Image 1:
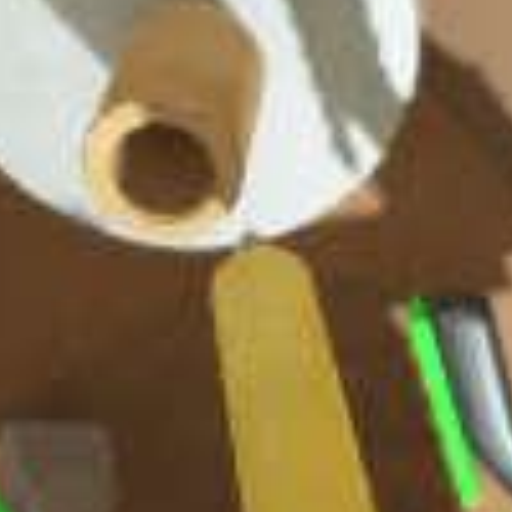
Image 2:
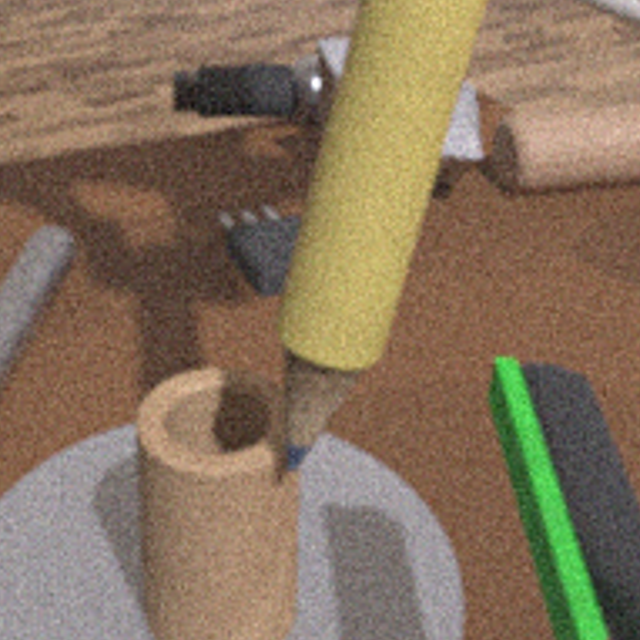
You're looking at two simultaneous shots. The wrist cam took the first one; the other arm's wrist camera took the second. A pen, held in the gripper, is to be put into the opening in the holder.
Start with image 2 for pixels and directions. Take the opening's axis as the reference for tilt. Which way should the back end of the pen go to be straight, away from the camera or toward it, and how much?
Toward the camera, 3 degrees.

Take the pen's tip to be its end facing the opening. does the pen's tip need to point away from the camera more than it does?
yes

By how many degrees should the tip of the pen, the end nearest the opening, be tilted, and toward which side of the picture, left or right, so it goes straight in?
13° to the right

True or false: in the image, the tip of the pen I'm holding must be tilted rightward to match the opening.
True

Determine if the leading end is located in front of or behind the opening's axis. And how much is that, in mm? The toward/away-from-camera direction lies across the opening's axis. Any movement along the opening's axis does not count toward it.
In front, 8.6 mm

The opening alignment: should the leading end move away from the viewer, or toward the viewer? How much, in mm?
Away, 8.6 mm
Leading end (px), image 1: x=249, y=231
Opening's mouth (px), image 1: x=161, y=173
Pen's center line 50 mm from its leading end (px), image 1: x=301, y=479
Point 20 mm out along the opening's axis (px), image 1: x=129, y=271
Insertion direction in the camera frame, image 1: [0.01, -0.63, 0.78]
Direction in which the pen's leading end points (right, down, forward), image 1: [-0.20, -0.54, 0.82]
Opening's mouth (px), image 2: x=218, y=415
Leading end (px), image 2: x=291, y=468
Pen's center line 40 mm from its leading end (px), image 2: x=397, y=89
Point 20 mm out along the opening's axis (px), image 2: x=216, y=247
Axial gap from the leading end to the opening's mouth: 0.3 mm
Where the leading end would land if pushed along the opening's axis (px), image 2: x=291, y=470
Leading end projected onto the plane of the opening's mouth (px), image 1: x=250, y=230

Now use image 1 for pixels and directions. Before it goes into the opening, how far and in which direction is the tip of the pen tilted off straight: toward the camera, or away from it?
9° away from the camera

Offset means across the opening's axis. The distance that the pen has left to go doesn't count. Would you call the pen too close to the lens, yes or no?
No

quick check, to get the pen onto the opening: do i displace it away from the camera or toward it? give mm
toward the camera, 3.8 mm

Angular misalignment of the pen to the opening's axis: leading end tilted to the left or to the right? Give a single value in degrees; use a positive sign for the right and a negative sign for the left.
-9
